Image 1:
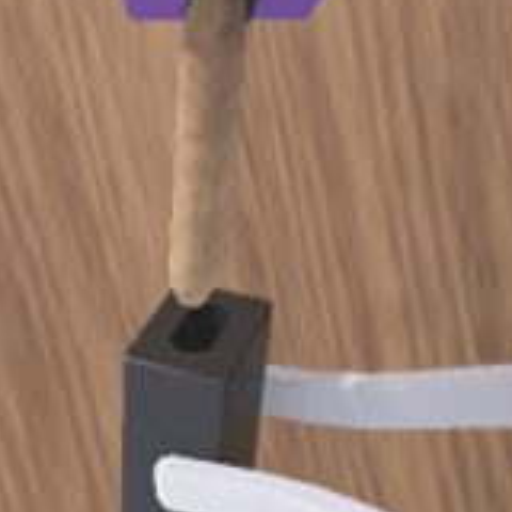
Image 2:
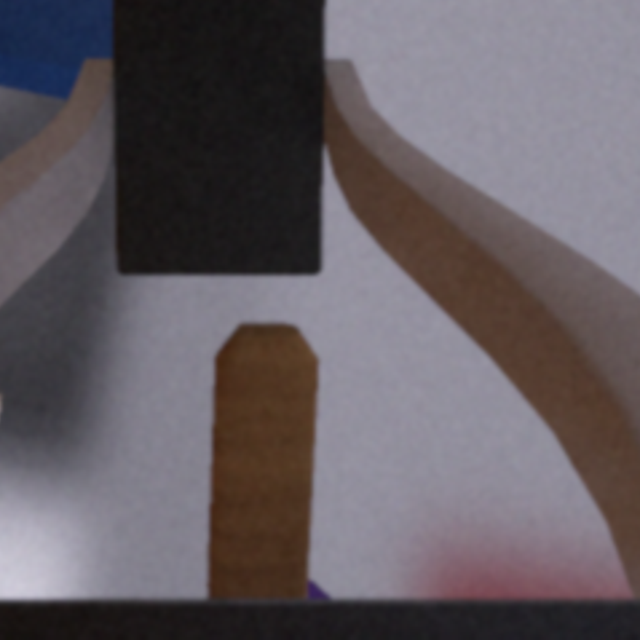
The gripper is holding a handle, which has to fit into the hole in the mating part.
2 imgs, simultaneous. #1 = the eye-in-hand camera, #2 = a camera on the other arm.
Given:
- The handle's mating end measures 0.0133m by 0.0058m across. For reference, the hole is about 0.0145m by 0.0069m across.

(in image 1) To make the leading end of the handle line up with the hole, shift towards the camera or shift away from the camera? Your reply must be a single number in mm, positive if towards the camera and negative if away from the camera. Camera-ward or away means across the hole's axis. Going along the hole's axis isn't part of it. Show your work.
Image 1: leading end at (197, 293), hole at (200, 327)
Image 2: leading end at (268, 329), hole at (219, 248)
Let g be the gap along the axis, d the offset away from image 1's camera, and s the offset to the right in image 1
s ≈ -0.9 mm
In image 1 it looks 4.9 mm out along the axis: 0.83 g + 0.56 d = 4.9
In image 2 it looks 6.2 mm across the axis (right is positive): -0.95 d - 0.31 s = 6.2
Solving: g = 10.1 mm, d = -6.2 mm
So: -6.2
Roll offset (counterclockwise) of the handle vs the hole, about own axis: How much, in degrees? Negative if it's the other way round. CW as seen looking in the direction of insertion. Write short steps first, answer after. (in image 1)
Across its leading end, its midline runs from (185, 290) to (208, 295)
Matched to the hole, that would run from (185, 290) to (208, 295)
So it's rolled about 0°
So: 0
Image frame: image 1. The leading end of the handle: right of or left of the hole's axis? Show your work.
Leading end at (197, 293), hole at (200, 327)
Gap along the axis ≈ 10.2 mm
Pushed straight in, it lands at (193, 350)
Its miss has a component of 5.7 px left
Scale that way ≈ 6.49 px/mm
Offset = 5.7 / 6.49 = 0.9 mm
So: Left
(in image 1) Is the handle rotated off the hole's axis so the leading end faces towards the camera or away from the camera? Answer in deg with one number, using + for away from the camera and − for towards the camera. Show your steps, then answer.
If it were straight, the handle would be seen about 58° from end-on
It's seen about 59° from end-on
Its rear end leans 59 - 58 = 1° away from the camera, so its leading end points towards the camera
So: -1
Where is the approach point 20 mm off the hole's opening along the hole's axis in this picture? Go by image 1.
(208, 213)
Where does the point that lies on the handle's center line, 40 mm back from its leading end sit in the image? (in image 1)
(216, 15)
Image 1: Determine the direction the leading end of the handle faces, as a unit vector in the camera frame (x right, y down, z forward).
[0.00, 0.80, 0.60]
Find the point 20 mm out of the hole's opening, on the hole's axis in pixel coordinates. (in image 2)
(219, 397)
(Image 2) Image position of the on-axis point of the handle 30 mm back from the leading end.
(259, 545)
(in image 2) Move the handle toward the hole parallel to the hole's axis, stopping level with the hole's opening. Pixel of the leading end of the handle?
(268, 252)
